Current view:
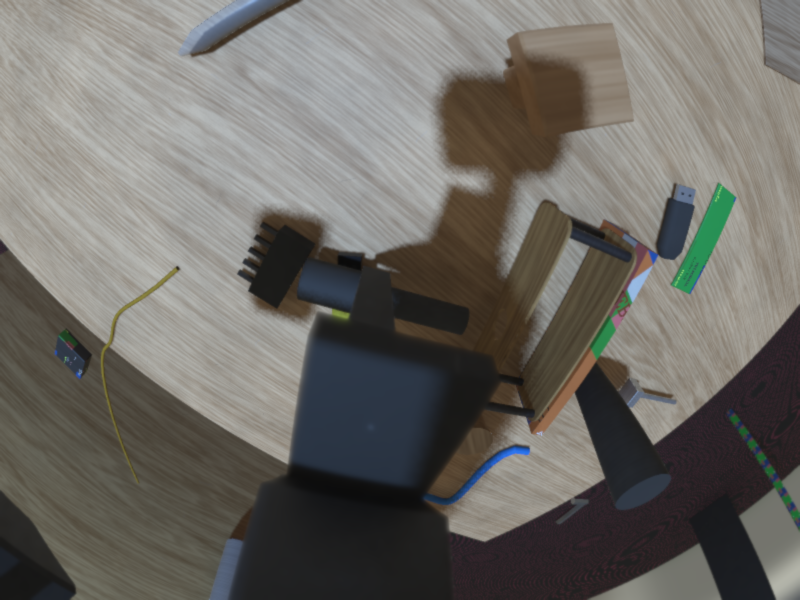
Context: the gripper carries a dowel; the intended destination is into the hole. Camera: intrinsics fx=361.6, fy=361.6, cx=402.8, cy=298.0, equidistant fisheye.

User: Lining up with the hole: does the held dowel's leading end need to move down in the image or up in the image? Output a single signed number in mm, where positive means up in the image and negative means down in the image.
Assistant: +3.1

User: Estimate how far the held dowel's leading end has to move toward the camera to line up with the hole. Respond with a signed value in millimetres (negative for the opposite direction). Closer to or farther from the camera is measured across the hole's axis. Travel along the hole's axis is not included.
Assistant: +0.4
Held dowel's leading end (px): (463, 321)
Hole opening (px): (499, 324)
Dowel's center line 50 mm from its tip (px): (364, 294)
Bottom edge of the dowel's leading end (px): (460, 334)
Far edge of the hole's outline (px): (493, 322)
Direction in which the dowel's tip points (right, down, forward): [0.96, 0.26, 0.14]
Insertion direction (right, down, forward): [0.96, 0.26, 0.13]
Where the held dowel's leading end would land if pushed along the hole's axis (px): (497, 330)
